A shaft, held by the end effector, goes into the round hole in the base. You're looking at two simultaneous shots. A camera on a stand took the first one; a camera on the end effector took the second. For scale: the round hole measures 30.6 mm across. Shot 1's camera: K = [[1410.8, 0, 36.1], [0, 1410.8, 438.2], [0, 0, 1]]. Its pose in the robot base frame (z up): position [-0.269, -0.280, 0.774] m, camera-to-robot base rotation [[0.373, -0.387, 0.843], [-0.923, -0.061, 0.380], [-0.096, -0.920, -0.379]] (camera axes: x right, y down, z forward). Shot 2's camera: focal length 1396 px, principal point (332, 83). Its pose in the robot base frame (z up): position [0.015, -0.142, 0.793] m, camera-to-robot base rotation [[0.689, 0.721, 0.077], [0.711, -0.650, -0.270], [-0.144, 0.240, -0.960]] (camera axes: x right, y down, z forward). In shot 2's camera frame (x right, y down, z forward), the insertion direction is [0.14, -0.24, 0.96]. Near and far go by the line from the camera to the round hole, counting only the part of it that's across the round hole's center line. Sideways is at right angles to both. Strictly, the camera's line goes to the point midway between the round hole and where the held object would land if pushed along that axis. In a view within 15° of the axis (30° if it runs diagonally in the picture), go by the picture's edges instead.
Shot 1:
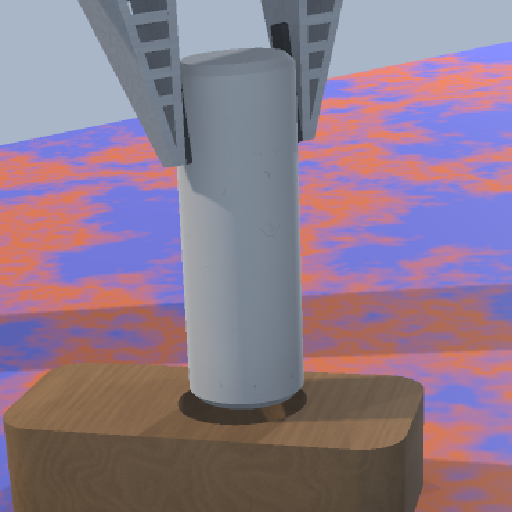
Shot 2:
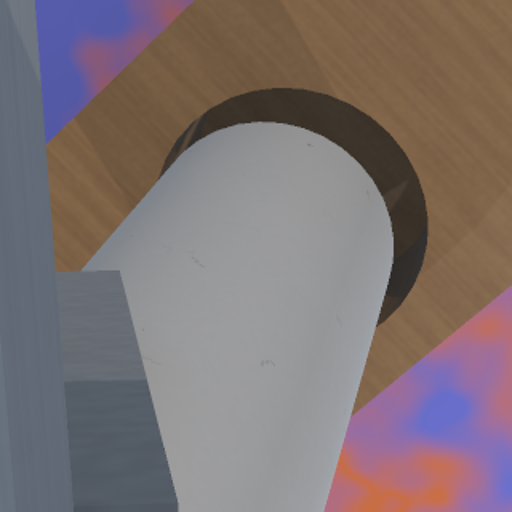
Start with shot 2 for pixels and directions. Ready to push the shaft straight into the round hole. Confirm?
Yes. It's lined up and straight, so slide it straight in.
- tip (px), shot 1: (246, 391)
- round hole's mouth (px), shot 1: (241, 400)
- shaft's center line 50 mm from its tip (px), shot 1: (237, 181)
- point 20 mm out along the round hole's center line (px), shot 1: (238, 320)
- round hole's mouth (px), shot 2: (289, 222)
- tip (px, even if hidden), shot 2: (273, 235)
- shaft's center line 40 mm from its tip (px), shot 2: (181, 406)
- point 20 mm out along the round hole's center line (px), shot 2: (252, 292)
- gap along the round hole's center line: 3 mm
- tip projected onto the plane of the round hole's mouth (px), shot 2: (277, 227)
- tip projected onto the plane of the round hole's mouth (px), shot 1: (247, 401)
